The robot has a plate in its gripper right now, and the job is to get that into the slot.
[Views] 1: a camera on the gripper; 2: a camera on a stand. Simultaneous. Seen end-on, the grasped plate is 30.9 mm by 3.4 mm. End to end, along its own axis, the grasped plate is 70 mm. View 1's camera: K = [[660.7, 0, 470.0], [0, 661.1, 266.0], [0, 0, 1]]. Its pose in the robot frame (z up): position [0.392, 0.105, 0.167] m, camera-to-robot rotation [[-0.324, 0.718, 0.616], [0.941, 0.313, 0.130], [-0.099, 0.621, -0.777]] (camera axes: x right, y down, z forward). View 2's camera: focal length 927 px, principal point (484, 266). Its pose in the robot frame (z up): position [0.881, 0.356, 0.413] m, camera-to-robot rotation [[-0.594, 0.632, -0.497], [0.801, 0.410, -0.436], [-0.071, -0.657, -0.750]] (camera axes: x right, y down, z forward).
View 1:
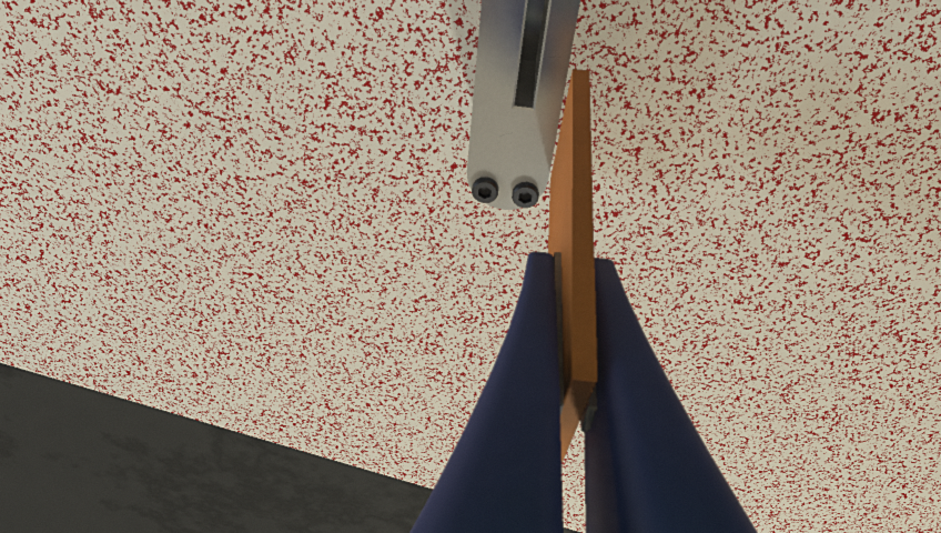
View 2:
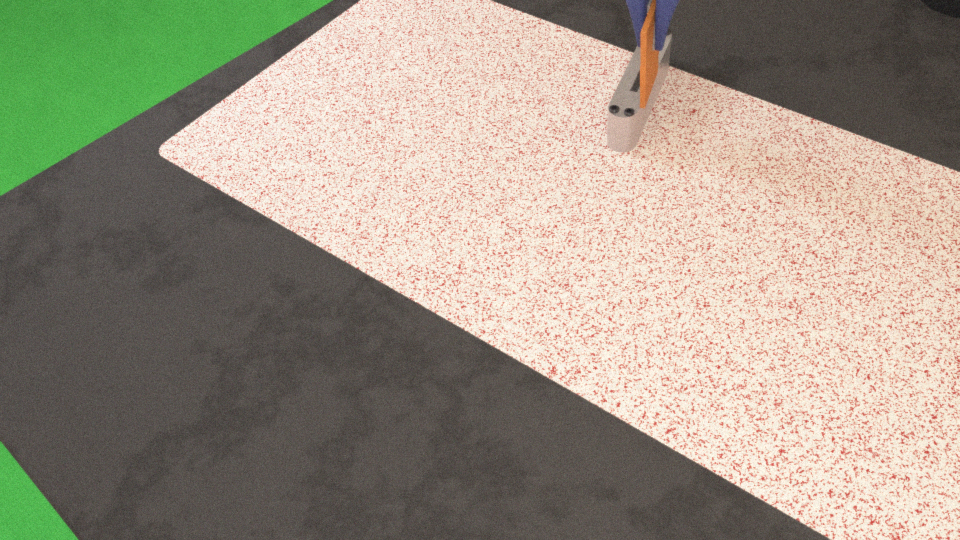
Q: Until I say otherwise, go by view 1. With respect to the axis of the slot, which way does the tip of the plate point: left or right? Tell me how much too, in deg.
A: Right, 1°
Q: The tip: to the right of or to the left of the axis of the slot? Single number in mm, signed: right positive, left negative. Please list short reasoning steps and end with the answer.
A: Tip at (568, 128), slot at (533, 37)
Gap along the axis ≈ 4.7 mm
Pushed straight in, it lands at (567, 119)
Its miss has a component of 35.5 px right
Scale that way ≈ 4.67 px/mm
Offset = 35.5 / 4.67 = 7.6 mm
Answer: 7.6
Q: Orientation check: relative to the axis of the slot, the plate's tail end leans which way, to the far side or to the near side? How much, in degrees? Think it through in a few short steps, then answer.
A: If it were straight, the plate would be seen about 27° from end-on
It's seen about 40° from end-on
Its tail end leans 40 - 27 = 13° to the far side, so its tip points to the near side
Answer: Far side, 13°
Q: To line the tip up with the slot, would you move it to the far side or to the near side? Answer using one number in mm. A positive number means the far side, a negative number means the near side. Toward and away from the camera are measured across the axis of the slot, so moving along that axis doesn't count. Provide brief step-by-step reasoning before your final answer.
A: View 1: tip at (568, 128), slot at (533, 37)
View 2: tip at (648, 89), slot at (640, 76)
Let g be the gap along the axis, d the offset away from view 1's camera, and s the offset to the right in view 1
s ≈ 7.6 mm
In view 1 it looks 18.5 mm out along the axis: 0.33 g + 0.94 d - 0.07 s = 18.5
In view 2 it looks -7.9 mm out along the axis: 0.79 g - 0.6 d - 0.05 s = -7.9
Solving: g = 4.6 mm, d = 18.6 mm
Answer: -18.6
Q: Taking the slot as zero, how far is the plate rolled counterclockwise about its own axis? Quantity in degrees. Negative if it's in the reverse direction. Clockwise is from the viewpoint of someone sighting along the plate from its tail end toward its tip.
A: 0
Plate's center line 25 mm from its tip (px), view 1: (567, 213)
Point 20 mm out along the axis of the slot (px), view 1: (530, 75)
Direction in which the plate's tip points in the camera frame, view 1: [0.10, -0.78, 0.61]
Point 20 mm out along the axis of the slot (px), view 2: (642, 51)
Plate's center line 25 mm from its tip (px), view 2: (649, 63)
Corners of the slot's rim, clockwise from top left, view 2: (643, 61), (650, 63), (636, 91), (630, 90)
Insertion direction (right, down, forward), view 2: [0.07, 0.66, 0.75]
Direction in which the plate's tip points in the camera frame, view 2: [0.14, 0.47, 0.87]
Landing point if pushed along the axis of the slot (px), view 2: (648, 95)
